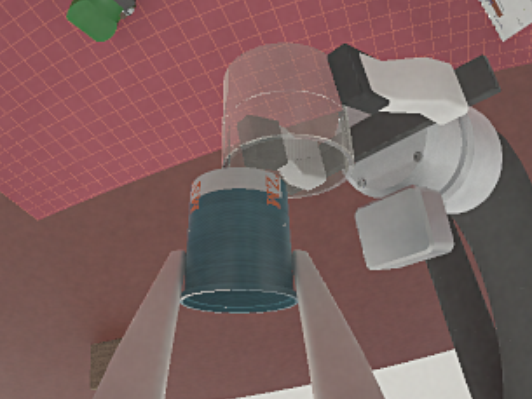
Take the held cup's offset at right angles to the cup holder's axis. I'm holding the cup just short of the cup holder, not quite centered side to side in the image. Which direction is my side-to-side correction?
Rightward.

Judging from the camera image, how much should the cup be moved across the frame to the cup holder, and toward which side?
18 mm toward the right

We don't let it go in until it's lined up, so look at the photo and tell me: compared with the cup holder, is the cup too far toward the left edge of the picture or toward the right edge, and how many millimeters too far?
Toward the left edge, 18 mm

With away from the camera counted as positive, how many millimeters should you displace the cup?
-4 mm
